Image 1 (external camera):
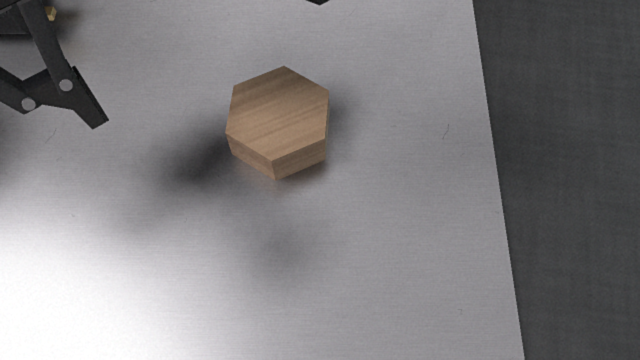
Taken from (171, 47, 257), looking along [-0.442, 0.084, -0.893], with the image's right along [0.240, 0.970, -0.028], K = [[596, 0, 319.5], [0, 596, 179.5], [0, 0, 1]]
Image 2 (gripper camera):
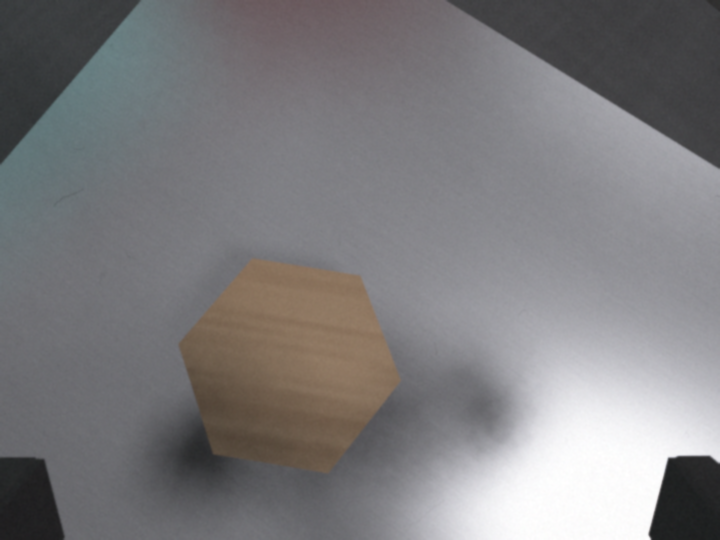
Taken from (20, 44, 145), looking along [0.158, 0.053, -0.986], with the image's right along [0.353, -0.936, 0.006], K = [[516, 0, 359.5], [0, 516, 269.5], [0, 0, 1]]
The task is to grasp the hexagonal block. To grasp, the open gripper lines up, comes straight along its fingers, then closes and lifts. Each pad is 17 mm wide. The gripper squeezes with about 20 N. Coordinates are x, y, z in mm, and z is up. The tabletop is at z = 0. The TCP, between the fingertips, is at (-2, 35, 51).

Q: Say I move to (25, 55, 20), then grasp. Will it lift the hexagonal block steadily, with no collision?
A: Yes.

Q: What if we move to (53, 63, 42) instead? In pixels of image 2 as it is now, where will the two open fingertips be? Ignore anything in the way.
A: (77, 175) and (570, 175)

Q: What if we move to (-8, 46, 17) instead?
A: (87, 465) and (524, 464)

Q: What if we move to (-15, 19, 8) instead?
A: (192, 525) and (607, 524)

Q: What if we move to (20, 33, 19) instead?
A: (180, 373) and (611, 372)
